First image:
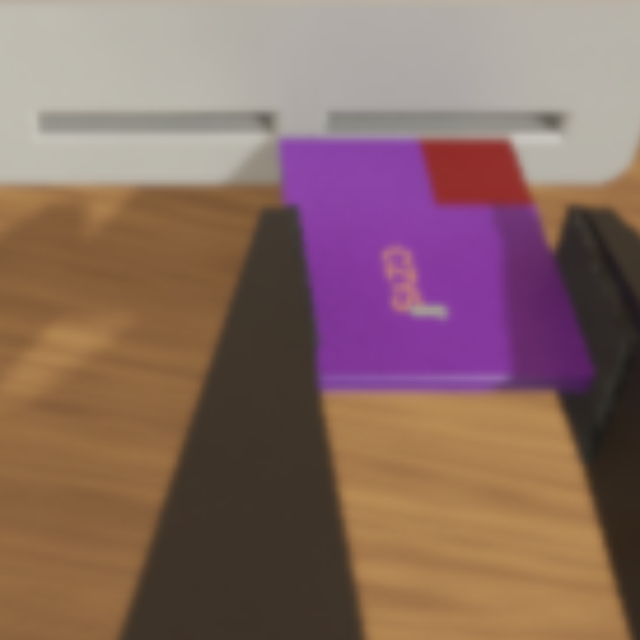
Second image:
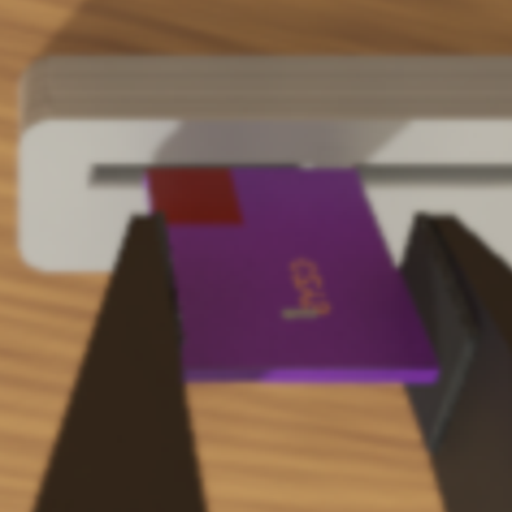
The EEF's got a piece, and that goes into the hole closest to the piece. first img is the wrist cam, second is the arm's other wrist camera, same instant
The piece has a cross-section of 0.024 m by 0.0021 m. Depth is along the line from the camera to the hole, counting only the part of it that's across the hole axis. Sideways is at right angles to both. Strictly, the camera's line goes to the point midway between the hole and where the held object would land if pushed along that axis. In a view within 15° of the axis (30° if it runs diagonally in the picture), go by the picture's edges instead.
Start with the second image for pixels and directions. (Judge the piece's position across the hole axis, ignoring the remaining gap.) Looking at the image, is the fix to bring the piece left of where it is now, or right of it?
The fix is to bring it left.
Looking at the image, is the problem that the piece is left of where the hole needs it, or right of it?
It's right of it.
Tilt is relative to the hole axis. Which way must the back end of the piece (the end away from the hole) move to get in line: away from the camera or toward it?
Away from the camera
